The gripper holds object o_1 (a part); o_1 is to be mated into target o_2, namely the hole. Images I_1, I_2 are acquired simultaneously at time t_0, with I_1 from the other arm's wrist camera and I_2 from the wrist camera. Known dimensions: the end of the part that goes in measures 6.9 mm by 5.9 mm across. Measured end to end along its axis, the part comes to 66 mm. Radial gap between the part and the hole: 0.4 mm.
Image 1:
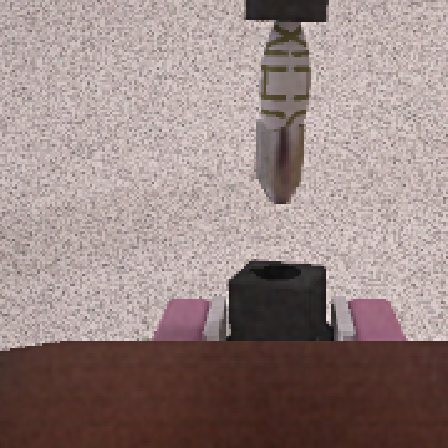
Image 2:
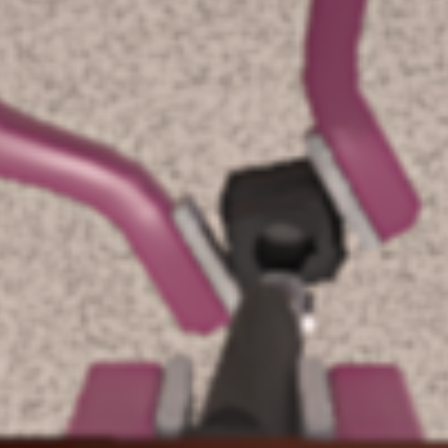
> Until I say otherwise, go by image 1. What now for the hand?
Tilt the part's tail end 3° to the left, pivoting on its tip. Turn it 13° anticlockwise, as seen from its tail end. Move the part 1.6 mm nearer to the camera. Then slide it straight in.
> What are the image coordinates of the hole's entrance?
(278, 272)
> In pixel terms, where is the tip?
(280, 201)
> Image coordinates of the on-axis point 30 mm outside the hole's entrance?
(274, 59)
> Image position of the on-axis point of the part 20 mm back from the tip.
(286, 57)
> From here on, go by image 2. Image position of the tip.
(282, 288)
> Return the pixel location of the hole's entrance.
(281, 251)
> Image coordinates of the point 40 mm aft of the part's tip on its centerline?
(249, 431)
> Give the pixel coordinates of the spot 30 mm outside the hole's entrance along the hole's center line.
(274, 330)
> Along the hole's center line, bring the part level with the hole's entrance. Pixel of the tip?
(284, 264)
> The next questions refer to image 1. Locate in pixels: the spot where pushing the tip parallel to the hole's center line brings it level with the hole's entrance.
(281, 268)
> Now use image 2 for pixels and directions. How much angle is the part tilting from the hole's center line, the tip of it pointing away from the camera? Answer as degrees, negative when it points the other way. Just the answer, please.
-1
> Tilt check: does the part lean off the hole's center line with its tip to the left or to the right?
right
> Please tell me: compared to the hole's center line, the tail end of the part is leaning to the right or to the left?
left
